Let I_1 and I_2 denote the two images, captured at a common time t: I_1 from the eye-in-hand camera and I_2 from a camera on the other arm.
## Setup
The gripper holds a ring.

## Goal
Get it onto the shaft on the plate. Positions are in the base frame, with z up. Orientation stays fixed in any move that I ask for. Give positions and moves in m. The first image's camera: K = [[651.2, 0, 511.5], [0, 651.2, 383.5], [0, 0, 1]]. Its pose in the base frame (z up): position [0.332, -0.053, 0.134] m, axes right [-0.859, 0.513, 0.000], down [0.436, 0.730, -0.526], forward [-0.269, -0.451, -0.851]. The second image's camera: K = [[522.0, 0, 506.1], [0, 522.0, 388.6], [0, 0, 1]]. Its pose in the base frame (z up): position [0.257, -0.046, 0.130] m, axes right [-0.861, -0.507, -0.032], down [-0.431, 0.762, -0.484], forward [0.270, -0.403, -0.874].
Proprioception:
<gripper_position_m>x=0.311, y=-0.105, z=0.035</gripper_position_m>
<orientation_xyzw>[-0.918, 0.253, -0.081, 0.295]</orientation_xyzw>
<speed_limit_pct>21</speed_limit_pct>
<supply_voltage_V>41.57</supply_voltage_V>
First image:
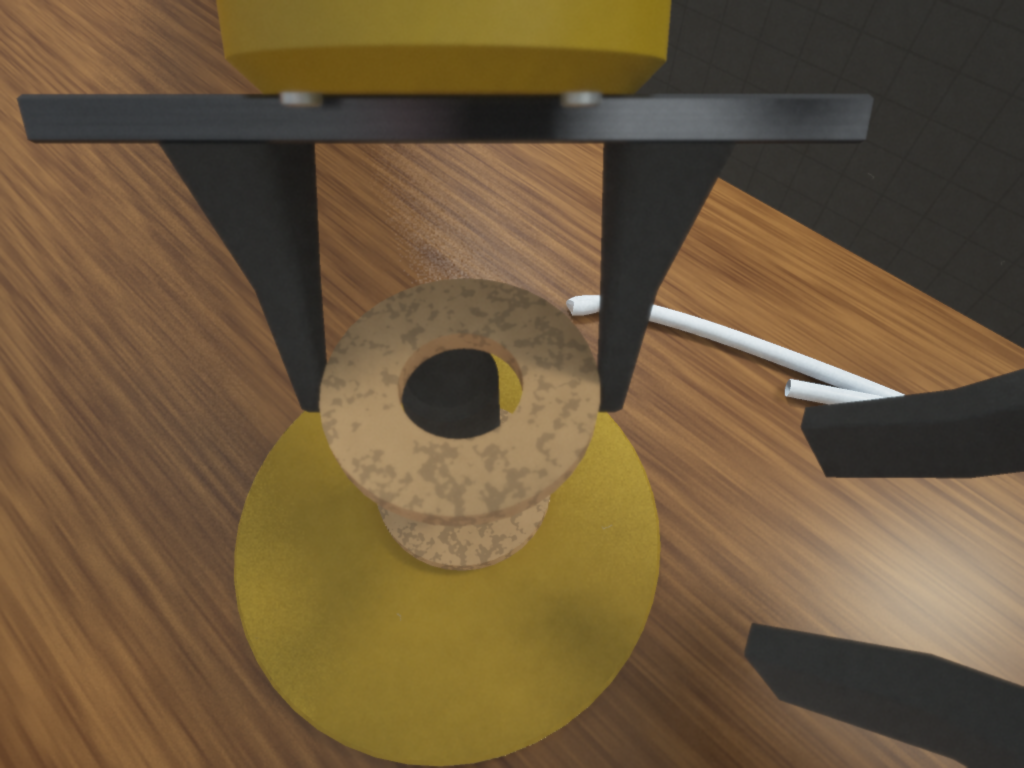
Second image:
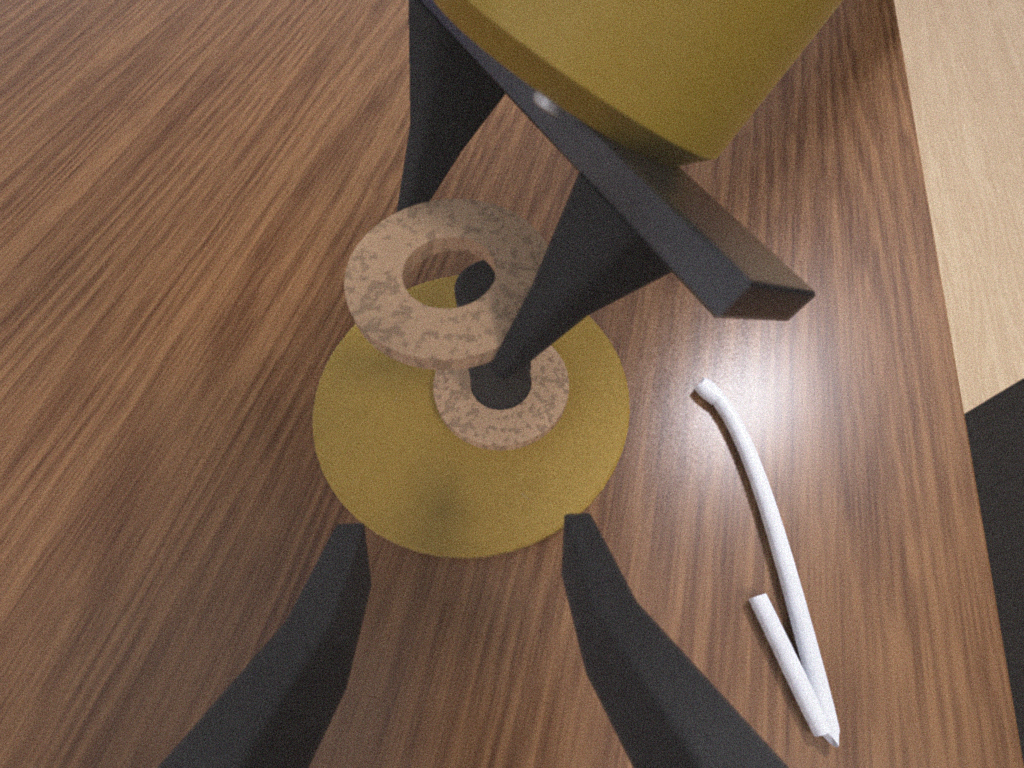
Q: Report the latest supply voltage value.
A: 41.57 V

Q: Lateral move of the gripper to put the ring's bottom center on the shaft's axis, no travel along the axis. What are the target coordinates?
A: x=0.308, y=-0.118, z=0.035
